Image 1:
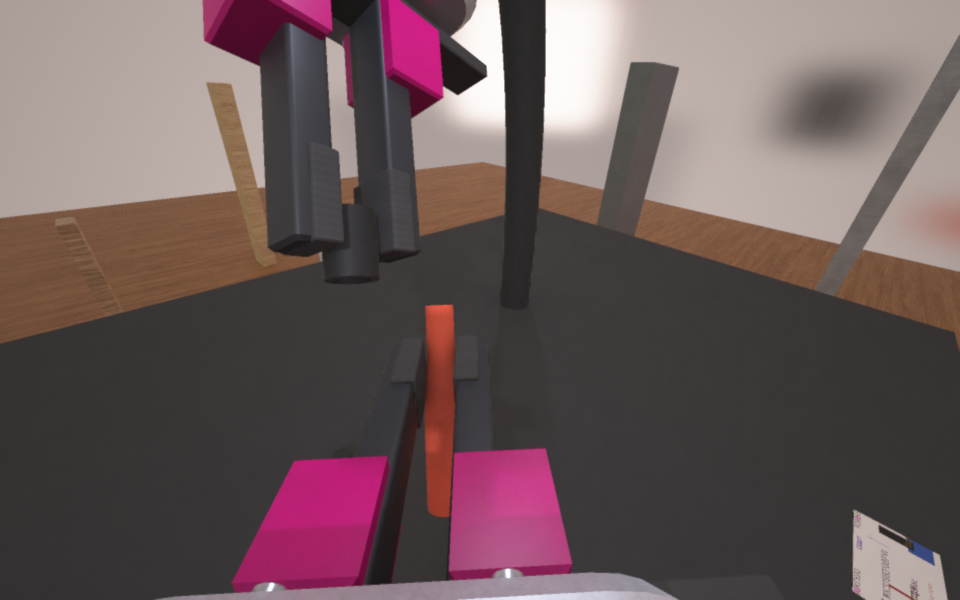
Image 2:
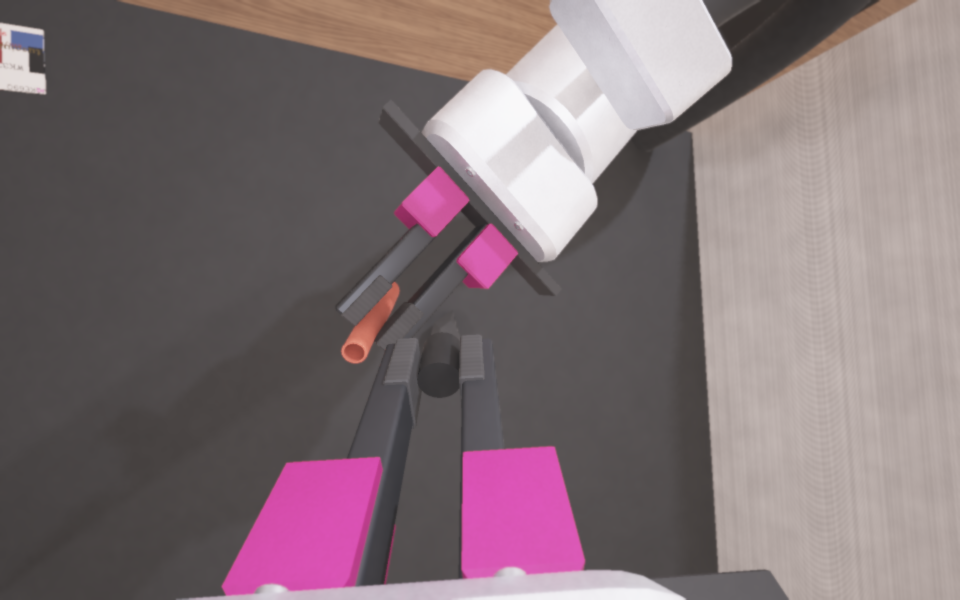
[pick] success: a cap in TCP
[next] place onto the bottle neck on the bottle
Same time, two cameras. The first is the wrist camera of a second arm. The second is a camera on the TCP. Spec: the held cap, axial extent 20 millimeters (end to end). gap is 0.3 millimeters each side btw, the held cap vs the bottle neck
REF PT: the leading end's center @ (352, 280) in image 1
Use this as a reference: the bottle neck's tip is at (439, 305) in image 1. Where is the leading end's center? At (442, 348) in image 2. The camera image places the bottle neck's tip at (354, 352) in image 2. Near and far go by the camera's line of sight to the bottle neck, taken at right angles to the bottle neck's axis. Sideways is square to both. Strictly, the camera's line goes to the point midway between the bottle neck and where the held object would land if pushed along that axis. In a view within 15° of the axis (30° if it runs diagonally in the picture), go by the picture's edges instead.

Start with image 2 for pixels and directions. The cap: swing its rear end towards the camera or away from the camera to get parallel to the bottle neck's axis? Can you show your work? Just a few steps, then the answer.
If it were straight, the cap would be seen about 30° from end-on
It's seen about 34° from end-on
Its rear end leans 34 - 30 = 4° away from the camera, so its leading end points towards the camera
Answer: Towards
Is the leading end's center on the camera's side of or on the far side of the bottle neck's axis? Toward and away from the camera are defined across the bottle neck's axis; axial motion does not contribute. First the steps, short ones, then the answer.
Image 2: leading end at (442, 348), bottle neck at (354, 352)
Image 1: leading end at (352, 280), bottle neck at (439, 305)
Let g be the gap along the axis, d the offset away from image 2's camera, and s the offset to the right in image 2
s ≈ 33.3 mm
In image 2 it looks -15.3 mm out along the axis: 0.55 g + 0.82 d - 0.15 s = -15.3
In image 1 it looks 8.1 mm out along the axis: 1.0 g = 8.1
Solving: g = 8.1 mm, d = -18.0 mm
Answer: Camera's side
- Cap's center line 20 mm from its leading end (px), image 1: (348, 212)
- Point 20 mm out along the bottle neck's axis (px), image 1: (437, 252)
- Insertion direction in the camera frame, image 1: [0.04, 1.00, -0.01]
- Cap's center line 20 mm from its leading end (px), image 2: (439, 380)
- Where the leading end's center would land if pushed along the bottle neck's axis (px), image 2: (443, 338)
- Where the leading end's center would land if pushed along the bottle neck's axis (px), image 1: (353, 309)
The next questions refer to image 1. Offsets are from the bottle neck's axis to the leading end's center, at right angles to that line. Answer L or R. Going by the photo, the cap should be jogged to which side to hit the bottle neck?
R
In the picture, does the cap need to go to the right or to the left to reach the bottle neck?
It needs to go to the right.
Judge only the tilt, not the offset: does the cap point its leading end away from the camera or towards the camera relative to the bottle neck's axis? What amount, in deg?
Towards, 4°
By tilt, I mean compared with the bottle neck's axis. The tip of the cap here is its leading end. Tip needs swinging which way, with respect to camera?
Away from the camera.
